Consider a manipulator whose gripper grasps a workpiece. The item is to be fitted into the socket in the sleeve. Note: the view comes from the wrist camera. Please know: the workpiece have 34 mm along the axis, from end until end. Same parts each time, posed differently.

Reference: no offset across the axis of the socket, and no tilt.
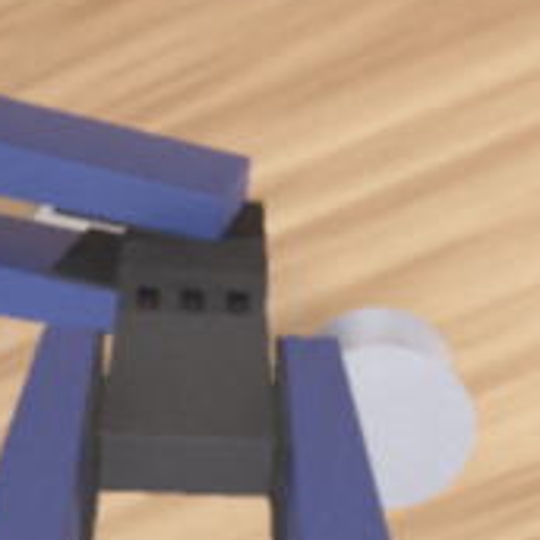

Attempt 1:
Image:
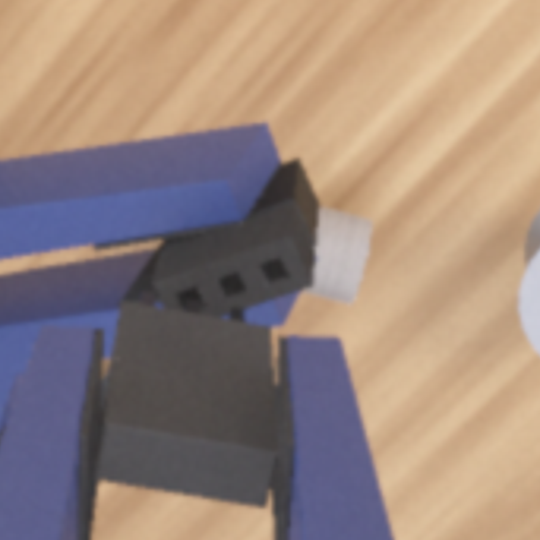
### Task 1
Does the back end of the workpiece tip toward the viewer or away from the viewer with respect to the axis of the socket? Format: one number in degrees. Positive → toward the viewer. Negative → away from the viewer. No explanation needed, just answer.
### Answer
3
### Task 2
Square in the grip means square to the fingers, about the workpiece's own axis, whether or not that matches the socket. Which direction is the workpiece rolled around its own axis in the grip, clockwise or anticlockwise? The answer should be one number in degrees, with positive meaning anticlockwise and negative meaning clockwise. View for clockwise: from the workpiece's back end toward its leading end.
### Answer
-8
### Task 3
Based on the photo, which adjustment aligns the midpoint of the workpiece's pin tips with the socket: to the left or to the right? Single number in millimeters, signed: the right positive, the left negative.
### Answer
3.9
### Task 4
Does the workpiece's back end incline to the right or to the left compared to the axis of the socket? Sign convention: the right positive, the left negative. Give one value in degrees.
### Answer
5
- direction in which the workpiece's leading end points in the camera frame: [0.01, -0.30, 0.96]

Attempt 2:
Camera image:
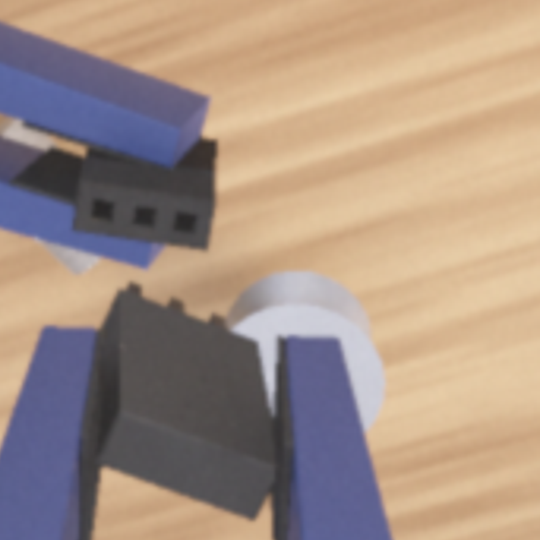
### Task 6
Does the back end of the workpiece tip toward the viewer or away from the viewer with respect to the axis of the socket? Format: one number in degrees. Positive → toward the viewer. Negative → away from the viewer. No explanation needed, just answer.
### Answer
0
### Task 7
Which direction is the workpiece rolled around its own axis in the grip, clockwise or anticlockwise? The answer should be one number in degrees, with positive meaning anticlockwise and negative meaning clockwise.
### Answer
-22
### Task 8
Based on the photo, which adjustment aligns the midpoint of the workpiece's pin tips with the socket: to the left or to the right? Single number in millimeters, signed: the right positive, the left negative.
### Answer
-4.5
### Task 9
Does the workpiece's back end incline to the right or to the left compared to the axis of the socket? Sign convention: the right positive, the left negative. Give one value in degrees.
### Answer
4
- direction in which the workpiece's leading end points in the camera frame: [-0.06, -0.30, 0.95]

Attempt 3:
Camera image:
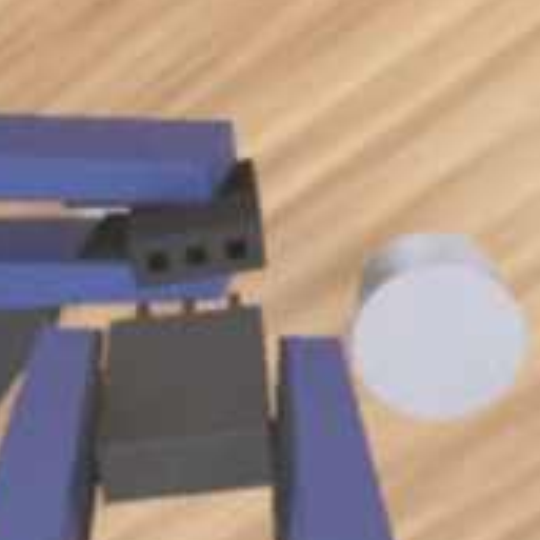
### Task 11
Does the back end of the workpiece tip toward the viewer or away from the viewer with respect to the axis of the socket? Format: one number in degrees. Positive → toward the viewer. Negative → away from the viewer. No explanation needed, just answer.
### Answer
0
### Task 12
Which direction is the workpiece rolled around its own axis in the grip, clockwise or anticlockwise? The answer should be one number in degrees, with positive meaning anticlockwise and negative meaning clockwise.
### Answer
9
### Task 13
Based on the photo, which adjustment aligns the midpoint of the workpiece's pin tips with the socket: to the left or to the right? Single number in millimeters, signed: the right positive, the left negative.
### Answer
0.9
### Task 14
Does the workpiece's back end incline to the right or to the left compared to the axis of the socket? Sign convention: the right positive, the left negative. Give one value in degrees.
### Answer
0
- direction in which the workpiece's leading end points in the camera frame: [-0.01, -0.31, 0.95]

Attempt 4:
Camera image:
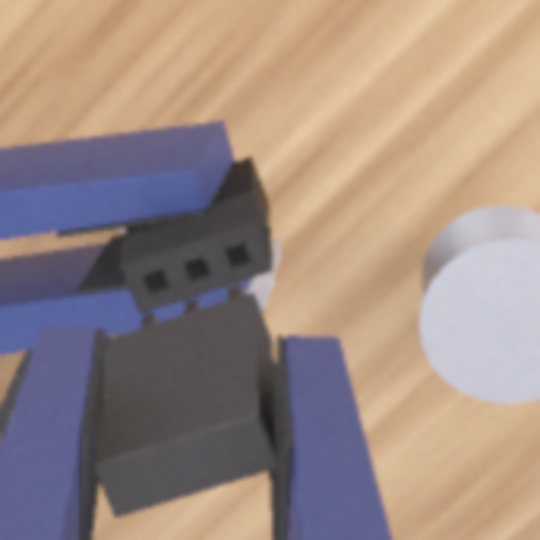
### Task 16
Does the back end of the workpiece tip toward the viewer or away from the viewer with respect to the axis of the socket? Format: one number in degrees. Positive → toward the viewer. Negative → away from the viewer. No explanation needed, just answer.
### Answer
0
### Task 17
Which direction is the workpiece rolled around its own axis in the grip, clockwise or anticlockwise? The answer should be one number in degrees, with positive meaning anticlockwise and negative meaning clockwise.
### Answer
22
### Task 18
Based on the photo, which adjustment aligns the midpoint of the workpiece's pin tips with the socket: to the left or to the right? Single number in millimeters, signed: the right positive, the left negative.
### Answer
0.3
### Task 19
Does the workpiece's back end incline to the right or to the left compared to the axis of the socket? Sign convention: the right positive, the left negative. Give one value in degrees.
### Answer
0
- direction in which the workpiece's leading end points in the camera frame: [0.01, -0.30, 0.96]

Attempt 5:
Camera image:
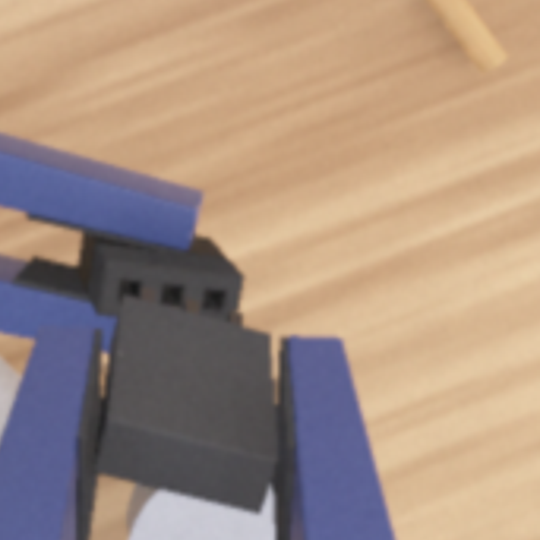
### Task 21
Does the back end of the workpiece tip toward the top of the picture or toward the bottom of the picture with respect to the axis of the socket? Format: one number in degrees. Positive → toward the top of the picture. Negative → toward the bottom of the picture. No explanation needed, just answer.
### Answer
-11
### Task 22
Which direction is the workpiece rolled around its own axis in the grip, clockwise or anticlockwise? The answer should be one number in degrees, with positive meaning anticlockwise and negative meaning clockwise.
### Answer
-14
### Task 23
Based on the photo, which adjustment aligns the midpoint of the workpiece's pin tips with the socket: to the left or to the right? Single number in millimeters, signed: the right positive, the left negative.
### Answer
-0.5
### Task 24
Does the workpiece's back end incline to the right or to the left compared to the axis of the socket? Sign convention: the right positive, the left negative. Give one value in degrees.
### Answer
-11
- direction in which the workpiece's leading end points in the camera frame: [0.01, -0.30, 0.96]
